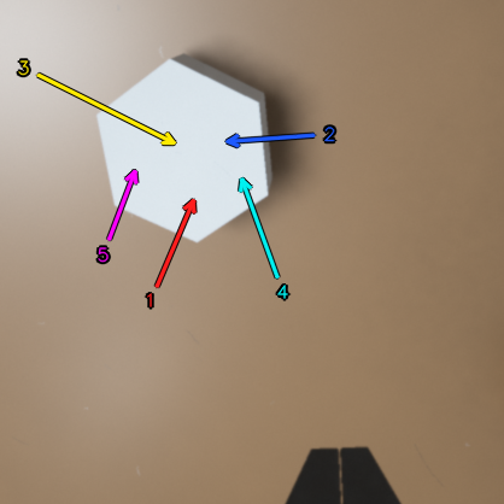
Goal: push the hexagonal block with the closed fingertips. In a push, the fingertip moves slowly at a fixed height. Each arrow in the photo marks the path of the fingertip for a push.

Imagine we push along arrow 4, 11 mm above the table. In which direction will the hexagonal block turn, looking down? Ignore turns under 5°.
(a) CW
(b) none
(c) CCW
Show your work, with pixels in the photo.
The push goes from [277, 276] to [242, 179].
In the photo, it goes mostly up.
The center of mass is at [190, 148].
The push's line passes right of the center of mass.
Pushing up, right of the center of mass, turns it counterclockwise.
Answer: c
